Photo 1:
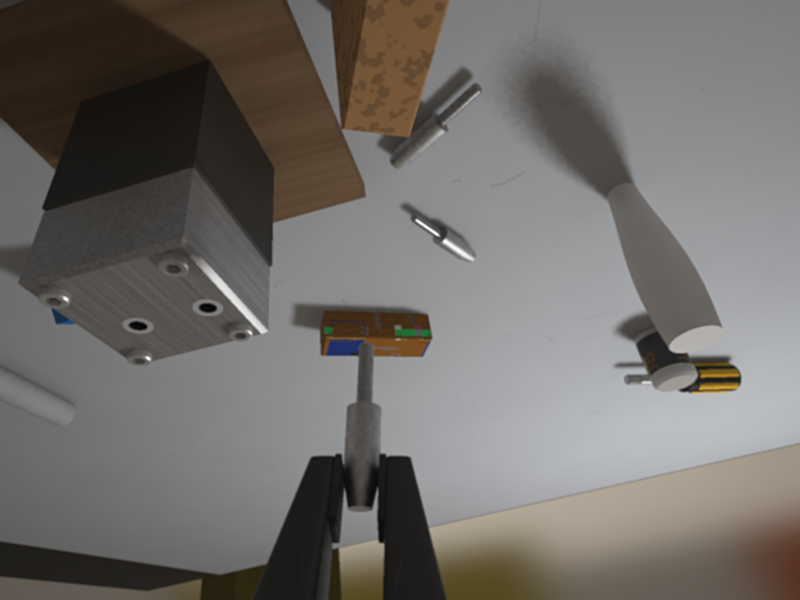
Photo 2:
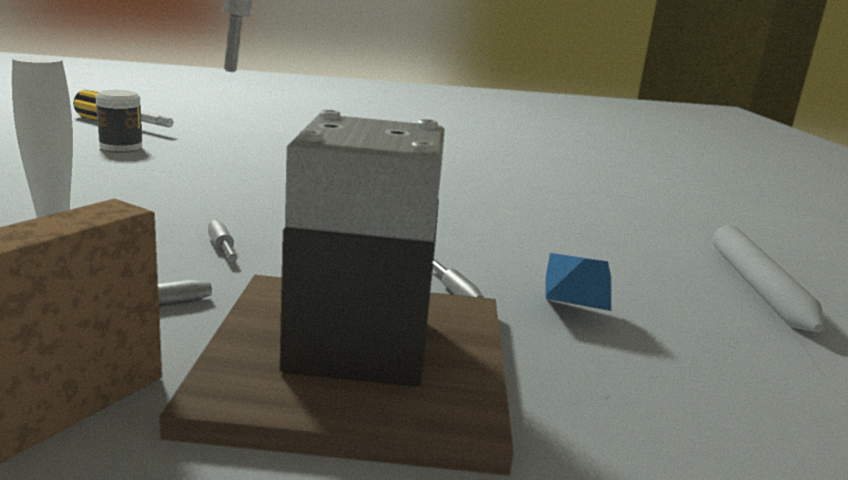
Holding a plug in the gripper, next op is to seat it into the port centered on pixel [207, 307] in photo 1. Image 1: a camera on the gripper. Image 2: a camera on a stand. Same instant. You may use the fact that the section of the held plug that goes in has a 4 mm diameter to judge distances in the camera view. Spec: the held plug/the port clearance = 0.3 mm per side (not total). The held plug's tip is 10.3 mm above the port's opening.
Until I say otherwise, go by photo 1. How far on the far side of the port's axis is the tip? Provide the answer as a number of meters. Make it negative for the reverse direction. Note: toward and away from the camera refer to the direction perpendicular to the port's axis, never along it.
+0.0026

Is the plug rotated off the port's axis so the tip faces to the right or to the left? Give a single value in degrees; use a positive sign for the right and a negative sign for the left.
+7

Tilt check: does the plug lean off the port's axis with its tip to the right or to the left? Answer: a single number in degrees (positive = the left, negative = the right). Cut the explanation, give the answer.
-7

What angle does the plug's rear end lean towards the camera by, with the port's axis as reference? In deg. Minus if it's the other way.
-2
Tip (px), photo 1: (366, 344)
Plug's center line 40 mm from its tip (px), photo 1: (360, 501)
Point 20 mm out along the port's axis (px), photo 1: (200, 377)
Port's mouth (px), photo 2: (331, 126)
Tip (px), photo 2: (230, 71)
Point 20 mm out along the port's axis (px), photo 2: (334, 57)
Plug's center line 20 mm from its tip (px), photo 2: (237, 7)
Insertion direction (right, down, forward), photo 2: [-0.09, 0.93, 0.35]
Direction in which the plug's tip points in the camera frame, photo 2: [-0.21, 0.91, 0.36]
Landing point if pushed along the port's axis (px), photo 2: (230, 103)
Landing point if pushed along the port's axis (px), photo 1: (363, 312)

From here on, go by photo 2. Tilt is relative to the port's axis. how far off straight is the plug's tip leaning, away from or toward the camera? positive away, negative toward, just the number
+2°
